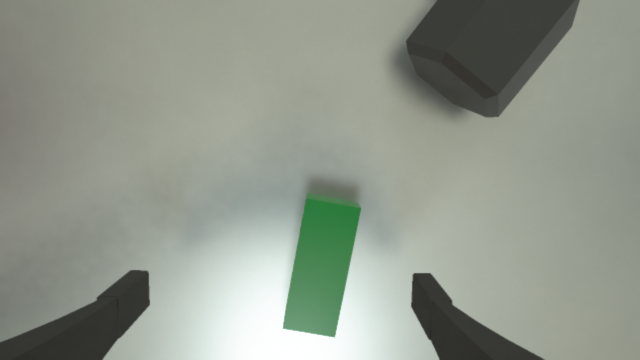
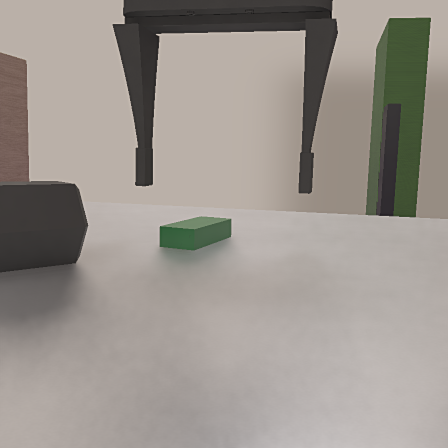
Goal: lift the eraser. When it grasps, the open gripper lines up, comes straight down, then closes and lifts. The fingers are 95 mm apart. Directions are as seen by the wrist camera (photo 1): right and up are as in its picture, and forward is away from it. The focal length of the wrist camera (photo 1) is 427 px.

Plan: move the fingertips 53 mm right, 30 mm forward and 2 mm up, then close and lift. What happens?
A finger hits the eraser on the way in.

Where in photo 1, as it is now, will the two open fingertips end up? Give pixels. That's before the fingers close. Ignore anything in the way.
(300, 266) and (517, 269)

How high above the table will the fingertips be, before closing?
5 mm
